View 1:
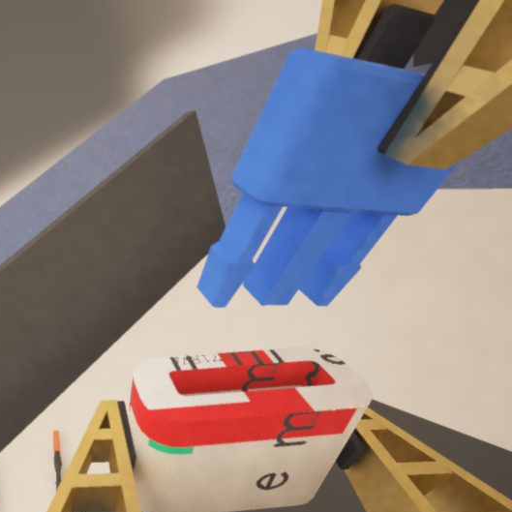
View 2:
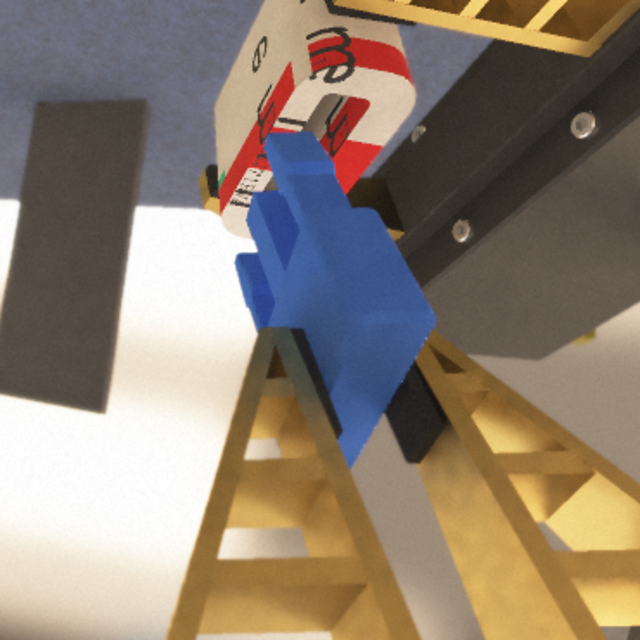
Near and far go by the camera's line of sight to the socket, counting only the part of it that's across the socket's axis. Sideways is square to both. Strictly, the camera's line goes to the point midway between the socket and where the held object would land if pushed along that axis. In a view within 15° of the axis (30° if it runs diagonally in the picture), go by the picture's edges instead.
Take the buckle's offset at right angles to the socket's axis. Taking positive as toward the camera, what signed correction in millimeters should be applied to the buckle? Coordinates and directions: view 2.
-8 mm

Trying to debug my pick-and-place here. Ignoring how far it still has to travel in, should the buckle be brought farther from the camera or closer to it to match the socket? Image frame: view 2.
Farther

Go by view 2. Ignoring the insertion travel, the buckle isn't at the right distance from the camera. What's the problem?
It's too close to the camera.

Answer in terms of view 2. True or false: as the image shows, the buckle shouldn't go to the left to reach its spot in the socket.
True

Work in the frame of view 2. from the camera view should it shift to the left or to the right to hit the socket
to the right

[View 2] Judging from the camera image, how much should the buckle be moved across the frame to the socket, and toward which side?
7 mm toward the right

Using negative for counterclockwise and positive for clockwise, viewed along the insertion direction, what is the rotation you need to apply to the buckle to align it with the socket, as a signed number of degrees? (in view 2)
+9°

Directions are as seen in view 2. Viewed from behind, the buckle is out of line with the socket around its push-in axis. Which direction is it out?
Counterclockwise

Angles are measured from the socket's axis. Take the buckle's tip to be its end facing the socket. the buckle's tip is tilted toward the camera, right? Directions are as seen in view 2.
no

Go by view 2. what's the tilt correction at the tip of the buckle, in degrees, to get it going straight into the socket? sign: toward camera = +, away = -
+6°

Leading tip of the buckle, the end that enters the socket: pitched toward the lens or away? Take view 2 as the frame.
Away

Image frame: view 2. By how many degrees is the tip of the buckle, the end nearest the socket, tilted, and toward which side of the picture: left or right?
11° to the left
